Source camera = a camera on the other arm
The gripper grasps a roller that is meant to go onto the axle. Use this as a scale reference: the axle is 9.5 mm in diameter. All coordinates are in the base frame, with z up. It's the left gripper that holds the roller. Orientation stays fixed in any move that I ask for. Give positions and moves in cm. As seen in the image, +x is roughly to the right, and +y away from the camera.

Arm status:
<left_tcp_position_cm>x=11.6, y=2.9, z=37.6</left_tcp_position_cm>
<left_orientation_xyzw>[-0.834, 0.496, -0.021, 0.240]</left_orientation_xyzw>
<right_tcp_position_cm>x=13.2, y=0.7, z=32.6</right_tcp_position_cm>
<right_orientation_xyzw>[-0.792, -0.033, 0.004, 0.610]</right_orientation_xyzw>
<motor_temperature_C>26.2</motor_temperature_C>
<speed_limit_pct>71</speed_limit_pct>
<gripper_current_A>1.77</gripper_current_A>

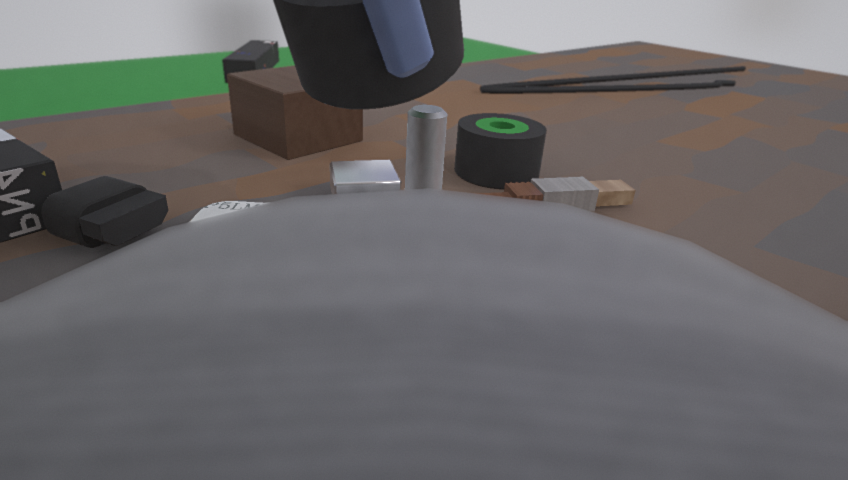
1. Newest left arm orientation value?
[-0.834, 0.496, -0.021, 0.240]

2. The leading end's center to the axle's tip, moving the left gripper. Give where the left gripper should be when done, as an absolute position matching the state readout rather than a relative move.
x=12.6, y=3.5, z=36.5
